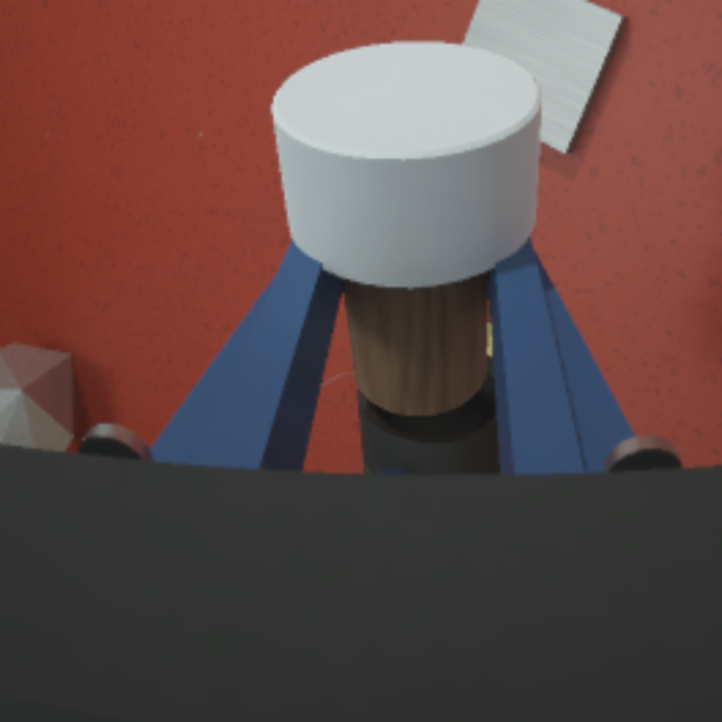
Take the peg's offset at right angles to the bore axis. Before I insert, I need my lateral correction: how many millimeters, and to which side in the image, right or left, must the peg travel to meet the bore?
2.5 mm, right

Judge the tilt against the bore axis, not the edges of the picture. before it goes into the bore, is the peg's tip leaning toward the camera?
no

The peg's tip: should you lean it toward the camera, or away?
toward

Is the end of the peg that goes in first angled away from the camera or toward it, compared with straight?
away

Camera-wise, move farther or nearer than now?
Farther

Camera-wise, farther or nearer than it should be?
Nearer
